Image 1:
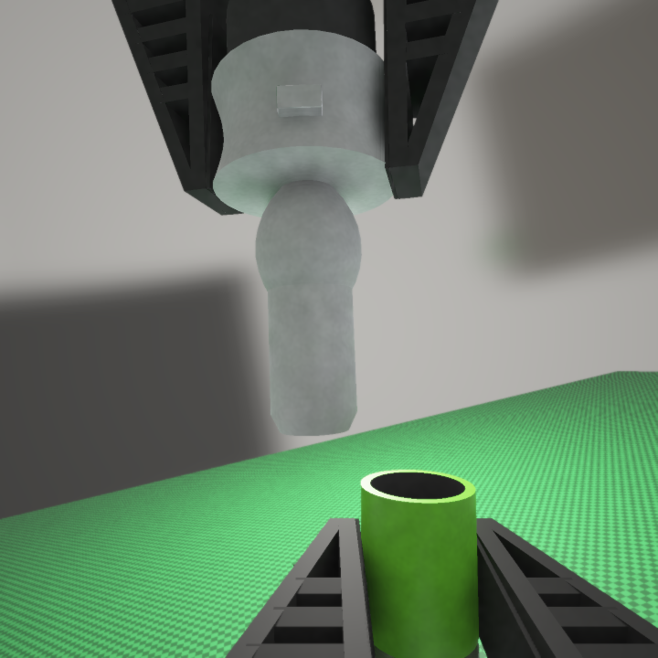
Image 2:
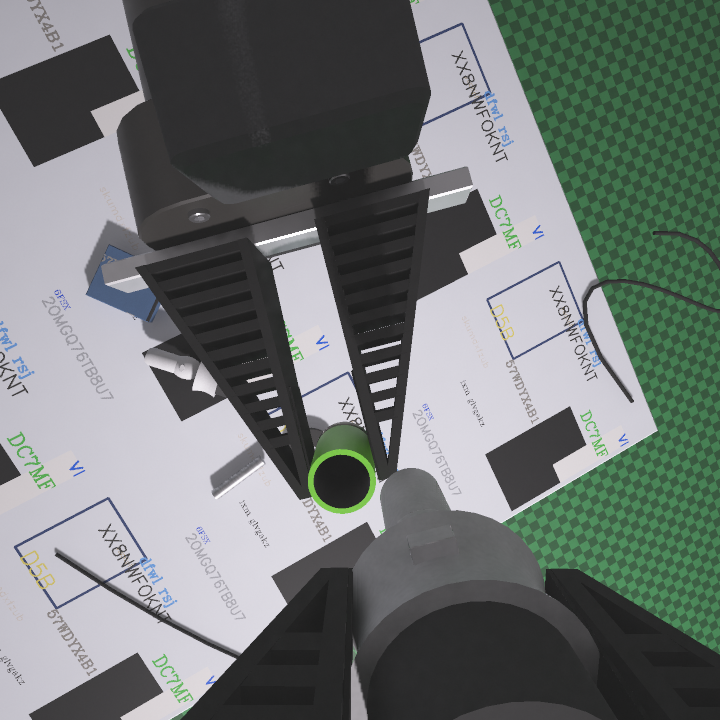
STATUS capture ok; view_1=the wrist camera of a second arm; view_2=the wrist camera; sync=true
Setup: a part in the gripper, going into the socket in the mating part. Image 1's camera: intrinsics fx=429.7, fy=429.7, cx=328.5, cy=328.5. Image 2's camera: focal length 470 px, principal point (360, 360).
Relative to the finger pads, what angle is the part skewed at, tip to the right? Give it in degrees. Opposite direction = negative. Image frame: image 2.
-2

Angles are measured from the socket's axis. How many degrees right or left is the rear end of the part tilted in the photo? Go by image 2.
2° right.

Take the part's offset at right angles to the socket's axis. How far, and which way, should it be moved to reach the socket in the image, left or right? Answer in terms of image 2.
15.0 mm left

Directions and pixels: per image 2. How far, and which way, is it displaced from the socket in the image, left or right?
15.0 mm right
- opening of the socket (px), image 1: (416, 484)
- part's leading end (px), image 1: (314, 430)
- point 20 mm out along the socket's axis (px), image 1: (414, 344)
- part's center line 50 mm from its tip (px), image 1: (304, 113)
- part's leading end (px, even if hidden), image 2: (408, 491)
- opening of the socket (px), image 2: (341, 481)
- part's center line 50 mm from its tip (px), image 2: (469, 680)
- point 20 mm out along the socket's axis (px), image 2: (337, 524)
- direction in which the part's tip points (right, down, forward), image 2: [-0.04, -0.16, 0.99]
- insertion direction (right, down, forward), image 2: [0.00, -0.16, 0.99]
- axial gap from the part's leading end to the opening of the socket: 7.2 mm
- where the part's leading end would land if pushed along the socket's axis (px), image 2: (405, 478)
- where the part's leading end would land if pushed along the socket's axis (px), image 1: (314, 478)

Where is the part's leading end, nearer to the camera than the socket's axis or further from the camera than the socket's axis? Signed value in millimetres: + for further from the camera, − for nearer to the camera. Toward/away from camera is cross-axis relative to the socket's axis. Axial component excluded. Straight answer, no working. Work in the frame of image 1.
1.7

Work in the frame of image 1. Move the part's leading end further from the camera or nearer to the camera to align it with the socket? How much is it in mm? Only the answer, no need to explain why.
nearer, 1.7 mm
